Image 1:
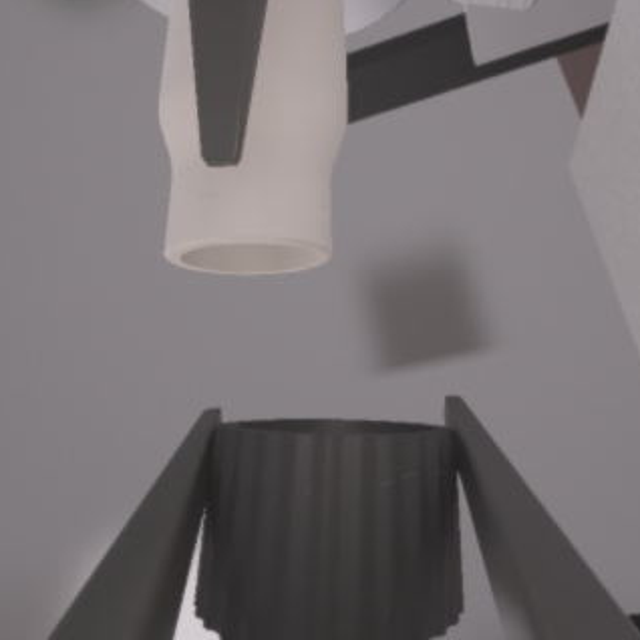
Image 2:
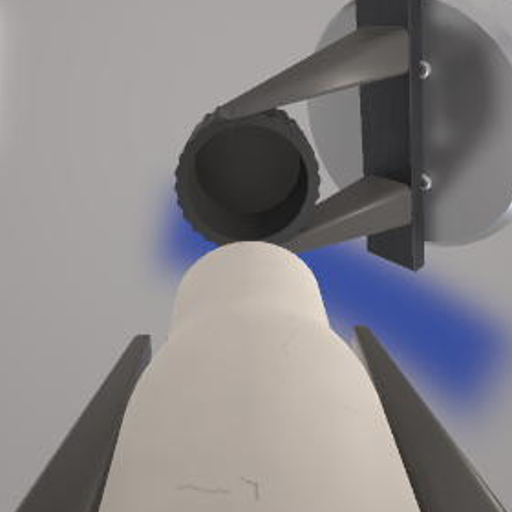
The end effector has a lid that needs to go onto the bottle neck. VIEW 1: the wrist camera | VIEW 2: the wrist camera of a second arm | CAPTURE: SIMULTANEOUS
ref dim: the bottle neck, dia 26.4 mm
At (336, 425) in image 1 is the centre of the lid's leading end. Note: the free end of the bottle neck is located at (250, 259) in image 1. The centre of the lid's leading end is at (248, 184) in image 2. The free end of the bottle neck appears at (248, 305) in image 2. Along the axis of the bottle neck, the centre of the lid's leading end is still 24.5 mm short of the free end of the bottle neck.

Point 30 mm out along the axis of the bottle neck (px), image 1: (242, 473)
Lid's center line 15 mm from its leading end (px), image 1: (331, 555)
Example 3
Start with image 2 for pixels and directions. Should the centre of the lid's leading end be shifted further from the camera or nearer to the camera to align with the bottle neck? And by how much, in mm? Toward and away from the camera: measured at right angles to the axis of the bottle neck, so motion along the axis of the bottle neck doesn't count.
Further, 13 mm
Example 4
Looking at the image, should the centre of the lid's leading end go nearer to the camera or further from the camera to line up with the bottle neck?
Further
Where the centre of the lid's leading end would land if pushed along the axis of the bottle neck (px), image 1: (332, 254)
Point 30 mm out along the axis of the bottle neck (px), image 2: (244, 226)
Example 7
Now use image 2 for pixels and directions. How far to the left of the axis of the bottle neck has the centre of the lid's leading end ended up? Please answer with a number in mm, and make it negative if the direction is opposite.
-1
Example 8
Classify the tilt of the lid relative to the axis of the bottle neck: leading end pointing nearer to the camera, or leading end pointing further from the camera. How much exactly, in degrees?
Nearer, 3.7°
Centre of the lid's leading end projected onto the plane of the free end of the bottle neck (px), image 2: (252, 238)
